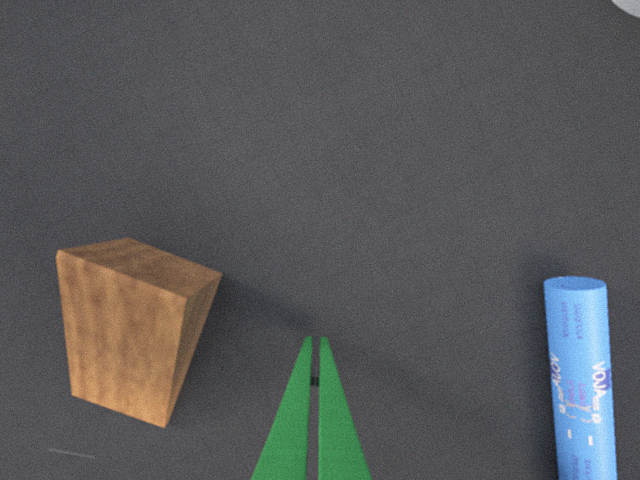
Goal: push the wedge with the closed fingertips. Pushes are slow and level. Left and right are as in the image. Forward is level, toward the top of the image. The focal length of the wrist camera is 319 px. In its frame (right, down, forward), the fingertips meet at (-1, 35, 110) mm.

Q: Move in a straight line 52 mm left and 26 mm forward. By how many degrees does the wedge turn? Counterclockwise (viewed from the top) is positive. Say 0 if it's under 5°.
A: 32

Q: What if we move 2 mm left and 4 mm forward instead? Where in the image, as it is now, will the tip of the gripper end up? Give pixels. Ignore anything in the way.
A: (308, 329)

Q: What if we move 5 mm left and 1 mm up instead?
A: (300, 341)

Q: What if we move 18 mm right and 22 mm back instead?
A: (366, 400)

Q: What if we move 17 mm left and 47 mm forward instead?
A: (263, 204)
